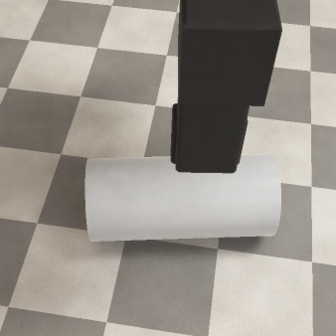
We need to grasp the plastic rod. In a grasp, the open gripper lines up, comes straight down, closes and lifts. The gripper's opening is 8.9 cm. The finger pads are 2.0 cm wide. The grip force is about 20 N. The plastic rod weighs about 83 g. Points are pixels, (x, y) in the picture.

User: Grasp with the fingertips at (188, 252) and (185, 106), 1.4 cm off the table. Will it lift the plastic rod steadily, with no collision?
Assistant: Yes.
